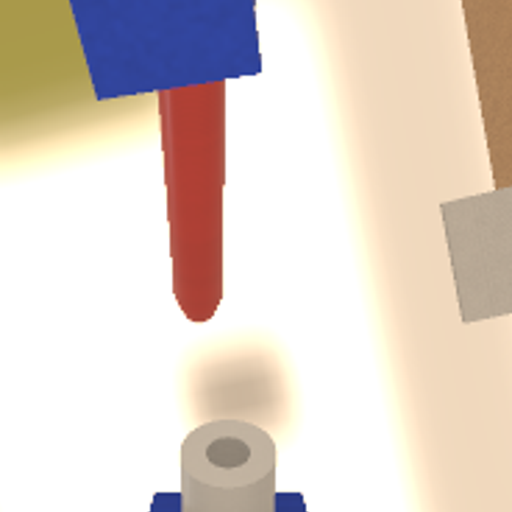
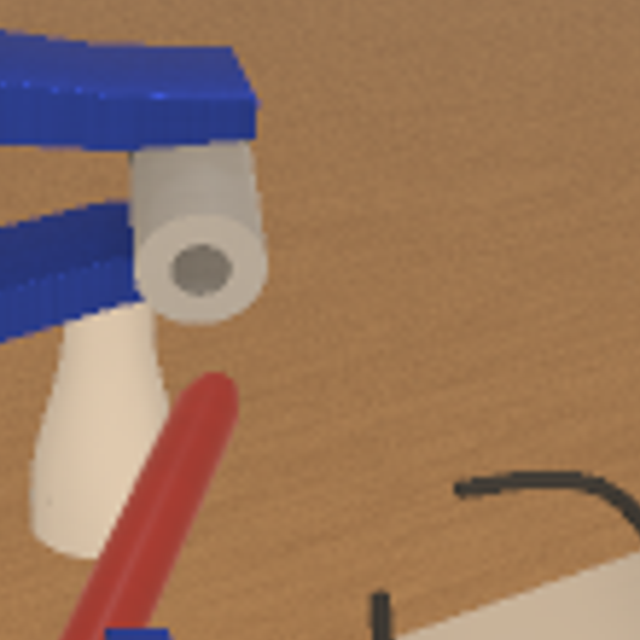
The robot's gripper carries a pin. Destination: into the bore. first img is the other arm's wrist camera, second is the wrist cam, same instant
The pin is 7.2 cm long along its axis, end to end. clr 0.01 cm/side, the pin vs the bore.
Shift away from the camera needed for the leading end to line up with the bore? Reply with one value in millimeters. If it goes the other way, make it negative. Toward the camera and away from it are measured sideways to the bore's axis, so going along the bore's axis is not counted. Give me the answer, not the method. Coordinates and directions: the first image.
0
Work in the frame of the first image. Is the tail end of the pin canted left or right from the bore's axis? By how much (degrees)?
0.0°
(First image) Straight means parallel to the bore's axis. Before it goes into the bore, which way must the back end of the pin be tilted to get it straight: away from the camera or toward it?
The back end must be tilted 19.3° away from the camera.
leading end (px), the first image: (199, 309)
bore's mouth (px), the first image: (228, 452)
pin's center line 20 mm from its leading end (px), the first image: (195, 202)
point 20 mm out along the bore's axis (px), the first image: (228, 345)
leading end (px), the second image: (216, 389)
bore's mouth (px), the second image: (201, 270)
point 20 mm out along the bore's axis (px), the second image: (211, 382)
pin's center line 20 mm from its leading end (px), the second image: (156, 519)
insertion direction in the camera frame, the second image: [0.00, -0.65, 0.76]
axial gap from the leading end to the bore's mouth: 26 mm
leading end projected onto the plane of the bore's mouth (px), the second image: (201, 241)
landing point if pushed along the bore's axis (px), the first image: (203, 452)
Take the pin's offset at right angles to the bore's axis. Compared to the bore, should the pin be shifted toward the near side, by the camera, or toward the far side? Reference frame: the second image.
Toward the far side, 4 mm.
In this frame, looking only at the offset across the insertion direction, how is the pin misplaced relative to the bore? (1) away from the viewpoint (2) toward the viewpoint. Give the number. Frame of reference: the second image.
2
